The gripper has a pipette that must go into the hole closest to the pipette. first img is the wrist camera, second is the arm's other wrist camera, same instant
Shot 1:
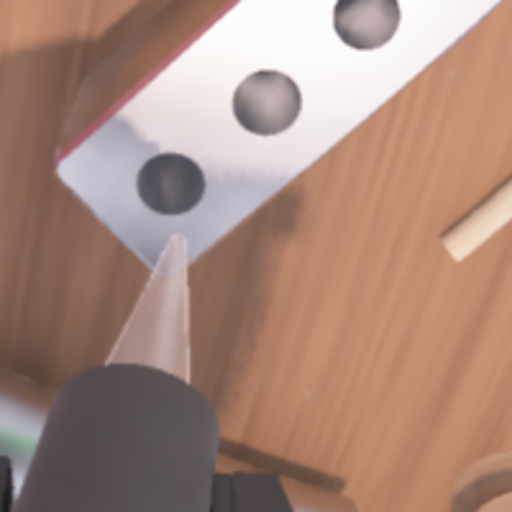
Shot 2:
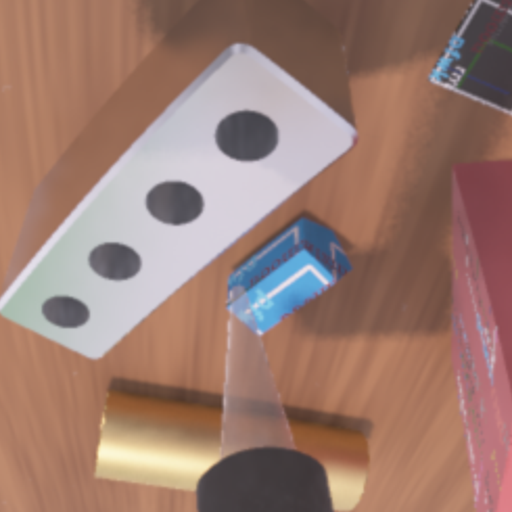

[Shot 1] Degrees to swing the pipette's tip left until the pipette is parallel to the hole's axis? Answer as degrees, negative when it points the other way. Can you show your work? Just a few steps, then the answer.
Tip at [178, 241]
30 mm back along its center line: [147, 372]
If it were straight, that would be at [177, 361]
The difference has a component of 29.6 px left
At about 8.74 px/mm, that's 29.6 / 8.74 = 3.4 mm
Its tail end leans asin(3.4 / 30) = 7° that way, so its tip points right
=> 7
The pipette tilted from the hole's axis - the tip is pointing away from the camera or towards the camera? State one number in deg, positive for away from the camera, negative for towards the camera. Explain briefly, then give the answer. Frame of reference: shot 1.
Tip at [178, 241]
30 mm back along its center line: [147, 372]
If it were straight, that would be at [177, 361]
The difference has a component of 13.0 px away from the camera
At about 6.94 px/mm, that's 13.0 / 6.94 = 1.9 mm
Its tail end leans asin(1.9 / 30) = 4° that way, so its tip points towards the camera
=> -4
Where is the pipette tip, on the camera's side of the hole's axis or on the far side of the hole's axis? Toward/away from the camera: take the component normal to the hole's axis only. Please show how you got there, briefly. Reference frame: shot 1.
Shot 1: tip at [178, 241], hole at [170, 184]
Shot 2: tip at [238, 290], hole at [247, 136]
Let g be the gap along the axis, d the offset away from shot 1's camera, and s the offset to the right in shot 1
s ≈ 1.4 mm
In shot 1 it looks 8.2 mm out along the axis: 0.41 g + 0.91 d - 0.01 s = 8.2
In shot 2 it looks 26.4 mm out along the axis: 0.56 g - 0.82 d + 0.1 s = 26.4
Solving: g = 36.2 mm, d = -7.3 mm
=> Camera's side
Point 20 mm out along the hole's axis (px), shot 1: [169, 233]
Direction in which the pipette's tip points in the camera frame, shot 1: [0.14, -0.32, 0.94]
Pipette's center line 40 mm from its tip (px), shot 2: [262, 488]
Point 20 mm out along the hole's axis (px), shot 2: [244, 198]
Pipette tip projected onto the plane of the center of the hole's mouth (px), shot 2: [243, 165]
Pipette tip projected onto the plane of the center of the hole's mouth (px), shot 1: [178, 148]
